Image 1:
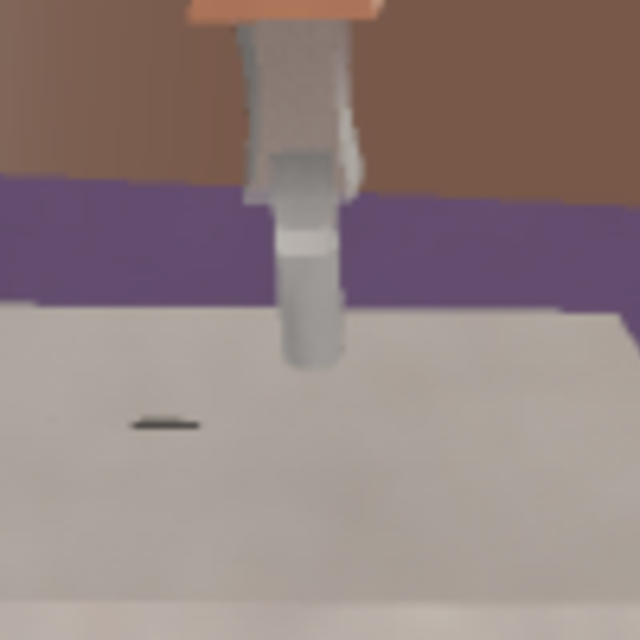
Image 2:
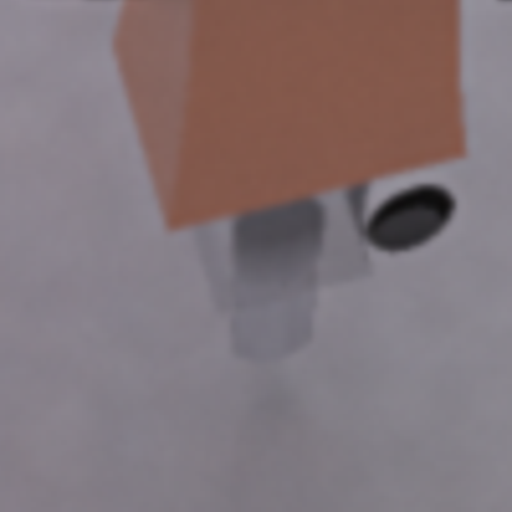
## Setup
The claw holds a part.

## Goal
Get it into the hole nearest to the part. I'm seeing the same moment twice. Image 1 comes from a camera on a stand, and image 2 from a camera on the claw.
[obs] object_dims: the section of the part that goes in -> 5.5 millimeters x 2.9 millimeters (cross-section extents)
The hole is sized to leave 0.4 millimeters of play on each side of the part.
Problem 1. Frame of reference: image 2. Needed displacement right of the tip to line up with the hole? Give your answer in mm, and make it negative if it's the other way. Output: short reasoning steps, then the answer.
Tip at (271, 345), hole at (410, 218)
Gap along the axis ≈ 4.7 mm
Pushed straight in, it lands at (270, 357)
Its miss has a component of 140.7 px left
Scale that way ≈ 14.9 px/mm
Offset = 140.7 / 14.9 = 9.4 mm
Answer: 9.4
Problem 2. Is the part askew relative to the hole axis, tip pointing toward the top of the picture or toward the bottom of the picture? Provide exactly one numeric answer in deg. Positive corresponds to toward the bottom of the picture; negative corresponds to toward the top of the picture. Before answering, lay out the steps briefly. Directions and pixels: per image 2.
Tip at (271, 345)
30 mm back along its center line: (285, 131)
If it were straight, that would be at (279, 249)
The difference has a component of 120.8 px toward the top of the picture
At about 18.53 px/mm, that's 120.8 / 18.53 = 6.5 mm
Its back end leans asin(6.5 / 30) = 13° that way, so its tip points toward the bottom of the picture
Answer: 13
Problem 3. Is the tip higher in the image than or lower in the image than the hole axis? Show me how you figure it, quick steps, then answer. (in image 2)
Tip at (271, 345), hole at (410, 218)
Gap along the axis ≈ 4.7 mm
Pushed straight in, it lands at (270, 357)
Its miss has a component of 138.4 px toward the bottom of the picture
Scale that way ≈ 14.65 px/mm
Offset = 138.4 / 14.65 = 9.4 mm
Answer: lower
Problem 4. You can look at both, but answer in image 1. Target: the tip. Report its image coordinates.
(313, 363)
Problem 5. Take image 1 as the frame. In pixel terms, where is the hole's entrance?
(165, 424)
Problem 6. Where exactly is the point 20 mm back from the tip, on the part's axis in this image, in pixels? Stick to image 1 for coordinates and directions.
(301, 146)
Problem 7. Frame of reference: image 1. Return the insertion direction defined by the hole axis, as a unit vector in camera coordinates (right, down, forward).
[-0.05, 1.00, 0.00]
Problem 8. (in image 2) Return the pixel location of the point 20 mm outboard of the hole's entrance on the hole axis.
(434, 143)
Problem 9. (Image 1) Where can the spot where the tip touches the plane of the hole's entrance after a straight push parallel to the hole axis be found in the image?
(311, 417)
